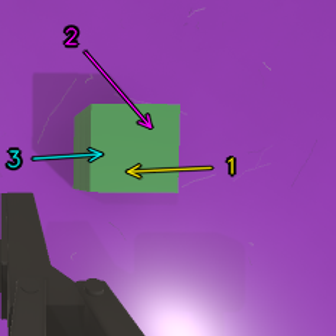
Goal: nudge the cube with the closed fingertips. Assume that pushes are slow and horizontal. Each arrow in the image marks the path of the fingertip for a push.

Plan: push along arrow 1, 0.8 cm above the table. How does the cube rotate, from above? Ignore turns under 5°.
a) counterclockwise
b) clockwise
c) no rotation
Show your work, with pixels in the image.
The push goes from (211, 167) to (128, 171).
In the image, it goes mostly left.
The center of mass is at (120, 151). Projected to the push's height, it's at (113, 152).
The push's line passes below the center of mass.
Pushing left, below the center of mass, turns it clockwise.
Answer: b
